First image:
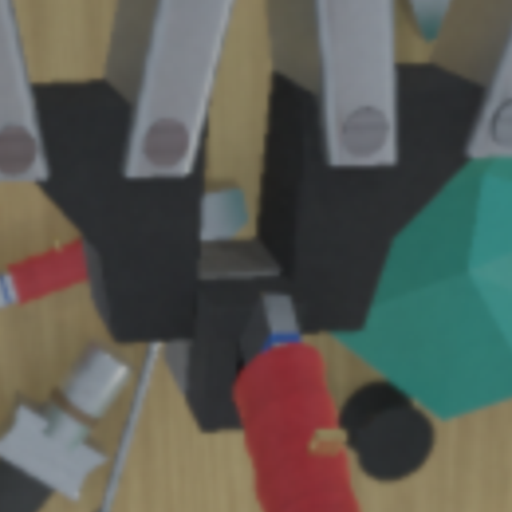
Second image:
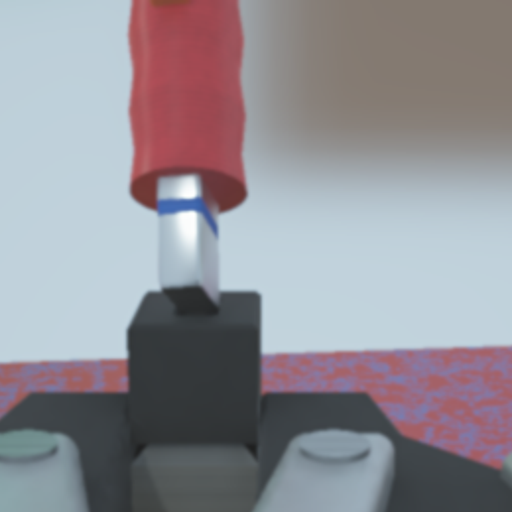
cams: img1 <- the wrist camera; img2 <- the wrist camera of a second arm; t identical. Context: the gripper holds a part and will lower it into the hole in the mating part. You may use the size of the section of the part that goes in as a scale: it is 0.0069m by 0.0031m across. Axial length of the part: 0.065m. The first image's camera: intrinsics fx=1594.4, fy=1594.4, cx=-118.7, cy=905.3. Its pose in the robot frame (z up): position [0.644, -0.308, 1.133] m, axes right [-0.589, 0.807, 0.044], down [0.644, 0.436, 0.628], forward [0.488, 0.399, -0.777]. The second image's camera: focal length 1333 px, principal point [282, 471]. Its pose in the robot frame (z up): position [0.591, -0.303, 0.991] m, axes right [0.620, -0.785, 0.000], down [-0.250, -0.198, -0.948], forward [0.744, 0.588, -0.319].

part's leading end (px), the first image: [264, 318]
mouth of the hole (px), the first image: [252, 370]
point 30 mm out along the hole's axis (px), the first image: [327, 493]
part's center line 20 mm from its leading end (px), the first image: [301, 478]
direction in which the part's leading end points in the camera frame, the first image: [-0.08, -0.91, 0.40]
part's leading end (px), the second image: [190, 299]
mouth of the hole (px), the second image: [197, 306]
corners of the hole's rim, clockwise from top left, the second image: [178, 297], [222, 297], [218, 315], [171, 315]
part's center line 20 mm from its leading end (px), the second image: [186, 39]
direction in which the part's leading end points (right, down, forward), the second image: [0.03, 0.99, -0.16]
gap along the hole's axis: 0.002 m
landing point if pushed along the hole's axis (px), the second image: [191, 322]
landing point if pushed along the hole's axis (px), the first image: [260, 312]
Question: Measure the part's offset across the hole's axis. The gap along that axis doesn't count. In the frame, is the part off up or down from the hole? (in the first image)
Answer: up
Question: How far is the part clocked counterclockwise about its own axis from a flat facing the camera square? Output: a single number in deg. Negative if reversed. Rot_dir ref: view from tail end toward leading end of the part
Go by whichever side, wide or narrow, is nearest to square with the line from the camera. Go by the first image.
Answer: -29
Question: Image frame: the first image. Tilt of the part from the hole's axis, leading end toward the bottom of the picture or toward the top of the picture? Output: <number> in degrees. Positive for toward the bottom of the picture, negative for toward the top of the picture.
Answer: -27
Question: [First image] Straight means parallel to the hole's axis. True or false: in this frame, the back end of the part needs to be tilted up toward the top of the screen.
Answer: True
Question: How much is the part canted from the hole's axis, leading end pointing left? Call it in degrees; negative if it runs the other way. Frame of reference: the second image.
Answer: 0
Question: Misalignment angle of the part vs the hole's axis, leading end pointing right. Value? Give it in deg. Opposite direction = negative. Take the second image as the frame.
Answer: 0
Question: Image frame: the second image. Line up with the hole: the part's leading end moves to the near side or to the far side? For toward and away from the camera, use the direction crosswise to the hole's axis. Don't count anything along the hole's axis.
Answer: far side
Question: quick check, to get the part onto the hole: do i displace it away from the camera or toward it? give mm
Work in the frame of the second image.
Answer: away from the camera, 6 mm
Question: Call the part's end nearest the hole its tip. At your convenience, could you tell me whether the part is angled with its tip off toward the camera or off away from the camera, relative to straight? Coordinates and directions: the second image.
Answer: Toward
